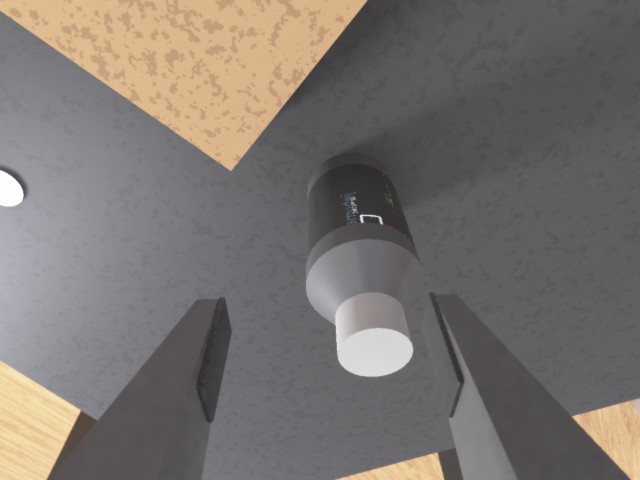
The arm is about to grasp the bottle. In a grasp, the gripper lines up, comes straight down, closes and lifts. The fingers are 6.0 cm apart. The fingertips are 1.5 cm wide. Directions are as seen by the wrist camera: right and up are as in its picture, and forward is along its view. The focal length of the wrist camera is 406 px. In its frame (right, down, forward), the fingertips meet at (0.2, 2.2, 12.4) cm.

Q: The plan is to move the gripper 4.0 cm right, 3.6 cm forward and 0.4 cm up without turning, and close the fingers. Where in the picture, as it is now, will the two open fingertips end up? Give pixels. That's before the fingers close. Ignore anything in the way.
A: (349, 286) and (500, 283)

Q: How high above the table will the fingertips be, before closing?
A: 10.0 cm

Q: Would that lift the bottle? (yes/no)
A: no

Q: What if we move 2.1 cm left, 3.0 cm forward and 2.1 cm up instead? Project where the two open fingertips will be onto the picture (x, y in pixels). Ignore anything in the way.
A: (191, 245) and (349, 242)

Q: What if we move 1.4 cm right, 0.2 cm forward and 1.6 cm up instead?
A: (275, 262) and (467, 258)
